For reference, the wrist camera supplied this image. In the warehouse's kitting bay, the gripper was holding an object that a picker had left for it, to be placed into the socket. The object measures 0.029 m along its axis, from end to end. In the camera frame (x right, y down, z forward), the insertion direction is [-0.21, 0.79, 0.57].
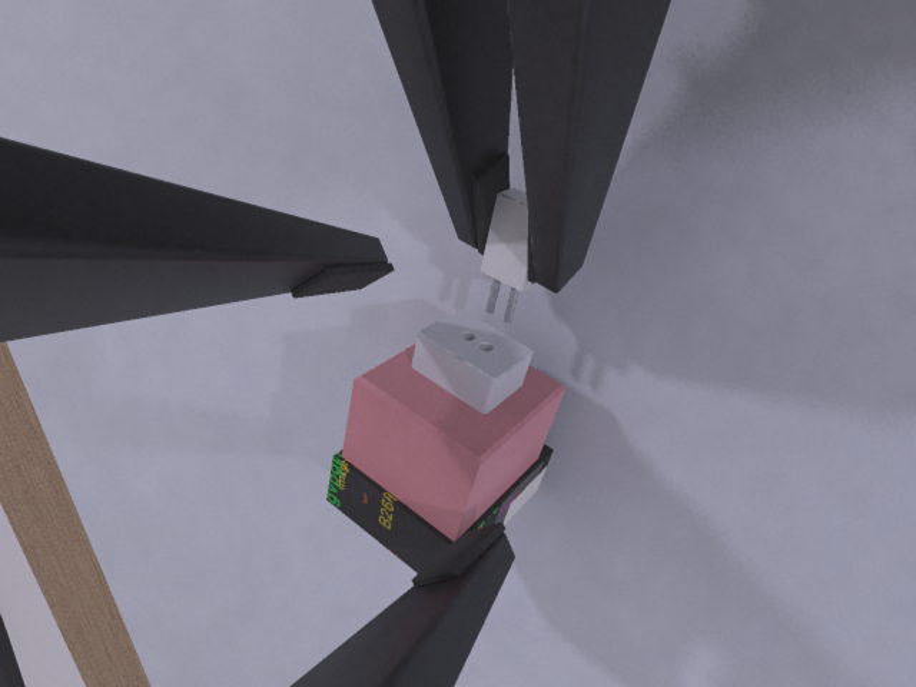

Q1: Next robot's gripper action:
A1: Tilt the object's rear end 2° right, pivoting on its tip. Move the object 3.1 mm left and 6.3 mm to the near side. Then guide it straight in.
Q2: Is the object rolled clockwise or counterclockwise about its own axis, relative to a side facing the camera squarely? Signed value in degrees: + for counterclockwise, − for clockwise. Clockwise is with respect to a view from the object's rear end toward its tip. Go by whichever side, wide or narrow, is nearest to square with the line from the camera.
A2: -28
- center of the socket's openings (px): (476, 341)
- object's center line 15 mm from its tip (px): (512, 258)
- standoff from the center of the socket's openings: 4.1 mm
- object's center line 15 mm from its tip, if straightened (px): (515, 260)
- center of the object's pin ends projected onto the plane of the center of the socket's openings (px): (494, 330)
